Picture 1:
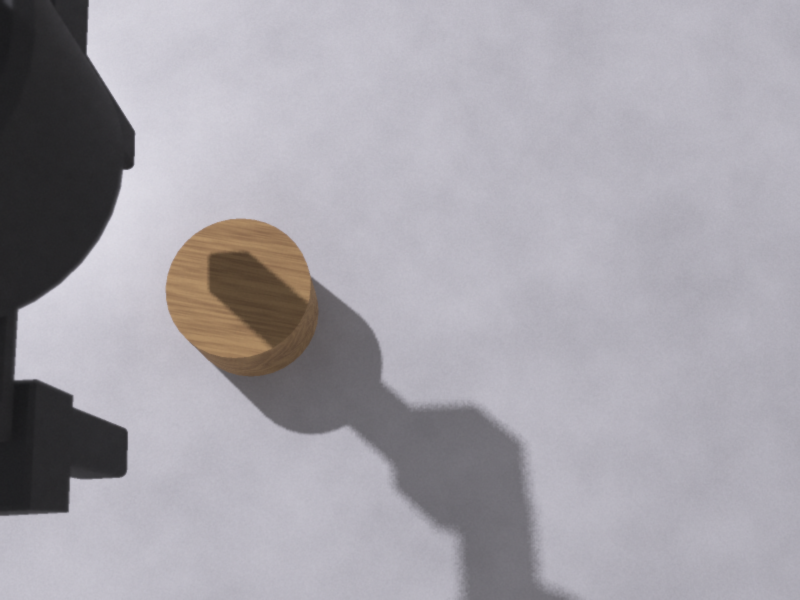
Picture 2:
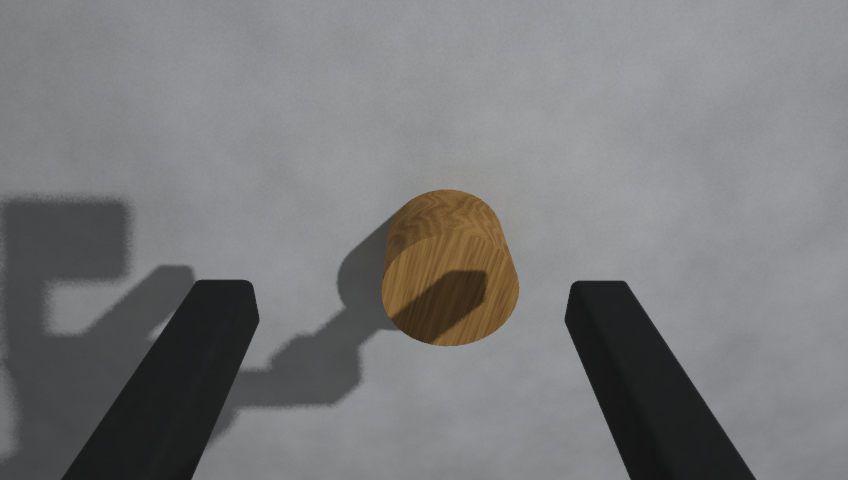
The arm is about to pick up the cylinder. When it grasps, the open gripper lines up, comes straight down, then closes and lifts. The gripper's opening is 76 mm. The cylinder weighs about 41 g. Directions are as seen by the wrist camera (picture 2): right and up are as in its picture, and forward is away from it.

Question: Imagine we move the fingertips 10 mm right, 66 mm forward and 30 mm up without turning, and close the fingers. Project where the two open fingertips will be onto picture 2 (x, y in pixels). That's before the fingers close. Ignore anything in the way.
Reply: (344, 201) and (543, 202)

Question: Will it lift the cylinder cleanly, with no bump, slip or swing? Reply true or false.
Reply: false

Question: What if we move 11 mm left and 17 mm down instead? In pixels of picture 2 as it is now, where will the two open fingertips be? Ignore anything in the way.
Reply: (212, 374) and (523, 373)

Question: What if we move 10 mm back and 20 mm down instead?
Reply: (242, 396) and (579, 395)
